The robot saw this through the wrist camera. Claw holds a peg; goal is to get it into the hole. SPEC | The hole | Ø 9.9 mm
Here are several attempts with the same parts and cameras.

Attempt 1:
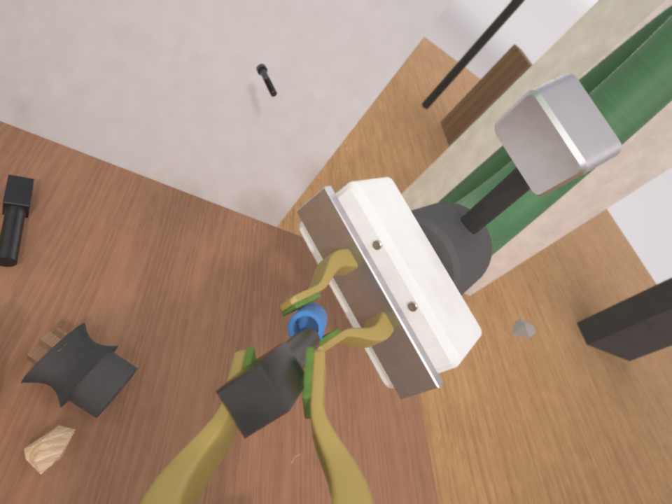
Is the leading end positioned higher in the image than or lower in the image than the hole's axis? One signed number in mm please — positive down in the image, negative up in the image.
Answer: 2.2
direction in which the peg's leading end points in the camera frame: [0.14, -0.02, 0.99]
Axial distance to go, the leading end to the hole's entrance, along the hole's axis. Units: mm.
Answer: Unclear from nearly end-on: probably 0 to 17 mm. A side view would help.

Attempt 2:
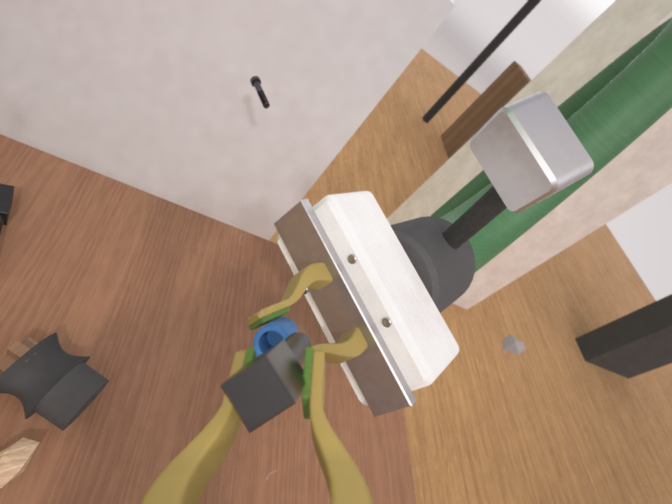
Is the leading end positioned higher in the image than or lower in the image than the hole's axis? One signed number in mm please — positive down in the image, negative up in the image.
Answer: -1.1
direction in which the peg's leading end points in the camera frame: [0.06, 0.04, 1.00]
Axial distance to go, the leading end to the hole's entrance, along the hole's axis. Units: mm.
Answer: Unclear from nearly end-on: probably 0 to 15 mm. A side view would help.
